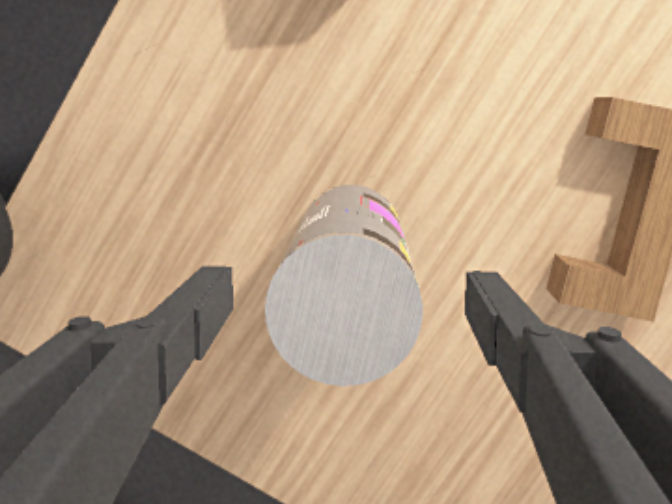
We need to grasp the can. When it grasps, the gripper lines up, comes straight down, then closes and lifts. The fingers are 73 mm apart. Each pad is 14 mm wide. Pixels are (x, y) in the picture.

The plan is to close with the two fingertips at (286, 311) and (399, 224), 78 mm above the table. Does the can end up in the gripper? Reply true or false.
true
